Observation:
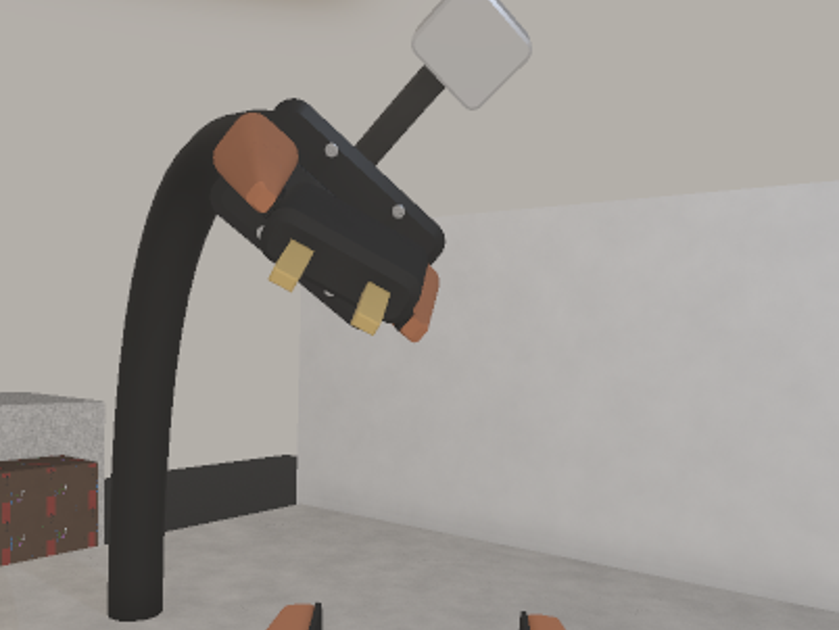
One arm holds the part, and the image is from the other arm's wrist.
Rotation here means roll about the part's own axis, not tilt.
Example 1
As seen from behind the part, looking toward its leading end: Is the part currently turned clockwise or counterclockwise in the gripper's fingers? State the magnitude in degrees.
14° clockwise
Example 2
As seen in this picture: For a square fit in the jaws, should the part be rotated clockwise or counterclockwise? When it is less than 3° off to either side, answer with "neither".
Clockwise
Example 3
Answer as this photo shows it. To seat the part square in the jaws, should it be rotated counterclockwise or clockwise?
Clockwise
